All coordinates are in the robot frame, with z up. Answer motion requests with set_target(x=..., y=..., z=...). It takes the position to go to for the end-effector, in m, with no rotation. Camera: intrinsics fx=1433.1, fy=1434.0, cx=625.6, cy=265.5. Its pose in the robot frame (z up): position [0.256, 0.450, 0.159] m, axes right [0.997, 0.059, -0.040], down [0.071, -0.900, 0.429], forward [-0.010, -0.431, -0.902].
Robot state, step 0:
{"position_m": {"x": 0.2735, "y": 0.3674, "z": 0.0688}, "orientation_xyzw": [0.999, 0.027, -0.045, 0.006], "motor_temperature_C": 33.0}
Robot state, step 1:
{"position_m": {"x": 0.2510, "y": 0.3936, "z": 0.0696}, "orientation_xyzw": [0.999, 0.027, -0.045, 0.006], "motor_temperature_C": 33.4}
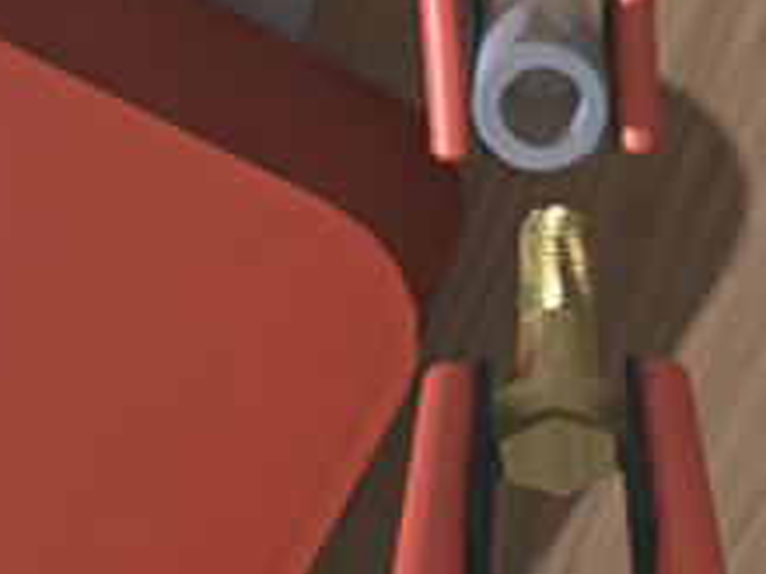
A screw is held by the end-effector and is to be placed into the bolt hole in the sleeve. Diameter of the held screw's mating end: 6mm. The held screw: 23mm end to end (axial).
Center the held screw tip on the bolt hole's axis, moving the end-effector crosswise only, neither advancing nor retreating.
set_target(x=0.2495, y=0.4023, z=0.0696)

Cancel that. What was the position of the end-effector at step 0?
{"x": 0.2735, "y": 0.3674, "z": 0.0688}

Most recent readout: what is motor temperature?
33.4 C
